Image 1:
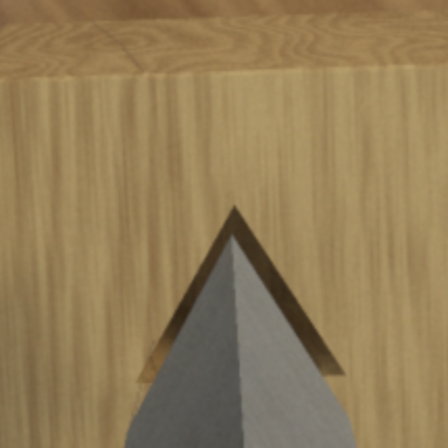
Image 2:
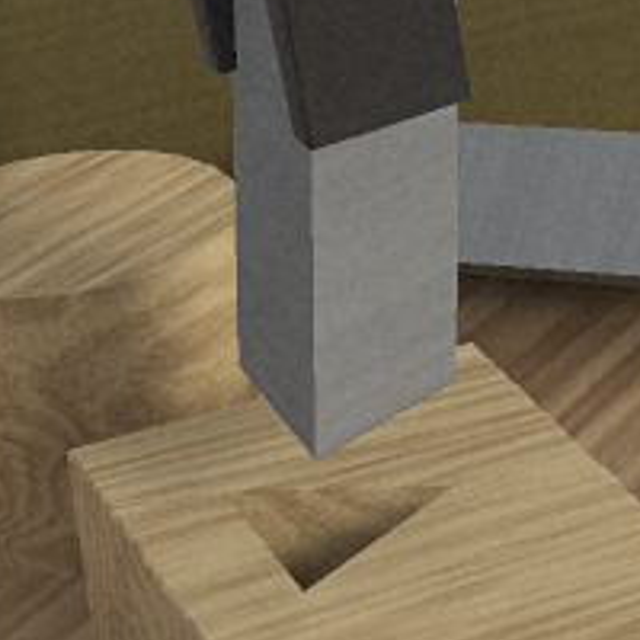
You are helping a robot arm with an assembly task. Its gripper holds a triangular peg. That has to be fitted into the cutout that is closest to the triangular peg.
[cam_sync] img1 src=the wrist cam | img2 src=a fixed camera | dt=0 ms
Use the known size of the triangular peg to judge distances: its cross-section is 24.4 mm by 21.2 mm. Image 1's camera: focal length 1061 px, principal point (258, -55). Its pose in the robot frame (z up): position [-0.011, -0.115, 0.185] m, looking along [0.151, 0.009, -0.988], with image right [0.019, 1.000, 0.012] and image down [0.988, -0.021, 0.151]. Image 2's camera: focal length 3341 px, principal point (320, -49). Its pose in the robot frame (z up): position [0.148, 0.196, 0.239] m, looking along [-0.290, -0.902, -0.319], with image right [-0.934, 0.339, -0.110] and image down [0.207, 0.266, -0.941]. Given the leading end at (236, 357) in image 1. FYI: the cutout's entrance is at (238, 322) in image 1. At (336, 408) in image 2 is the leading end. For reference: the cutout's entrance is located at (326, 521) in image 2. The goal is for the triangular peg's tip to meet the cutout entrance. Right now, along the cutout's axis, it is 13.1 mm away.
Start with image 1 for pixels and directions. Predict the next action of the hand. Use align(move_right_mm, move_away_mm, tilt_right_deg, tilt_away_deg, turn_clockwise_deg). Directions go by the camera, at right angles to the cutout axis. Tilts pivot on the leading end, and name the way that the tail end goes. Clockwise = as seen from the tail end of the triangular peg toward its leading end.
align(0.3, 2.8, -2, 5, 0)
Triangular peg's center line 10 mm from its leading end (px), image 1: (238, 402)
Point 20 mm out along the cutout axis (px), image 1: (237, 418)
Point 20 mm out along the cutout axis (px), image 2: (306, 357)
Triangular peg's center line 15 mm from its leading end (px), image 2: (335, 281)
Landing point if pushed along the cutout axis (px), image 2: (349, 514)
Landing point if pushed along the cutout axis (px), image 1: (237, 300)
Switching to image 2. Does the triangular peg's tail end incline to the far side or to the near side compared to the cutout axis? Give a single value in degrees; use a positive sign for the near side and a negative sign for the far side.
0
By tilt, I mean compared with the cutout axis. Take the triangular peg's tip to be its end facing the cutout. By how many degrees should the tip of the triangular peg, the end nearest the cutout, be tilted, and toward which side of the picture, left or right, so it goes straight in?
6° to the right
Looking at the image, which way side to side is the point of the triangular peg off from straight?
Left
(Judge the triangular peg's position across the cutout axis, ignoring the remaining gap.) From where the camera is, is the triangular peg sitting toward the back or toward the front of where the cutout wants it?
back
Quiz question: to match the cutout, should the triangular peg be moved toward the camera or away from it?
Toward it
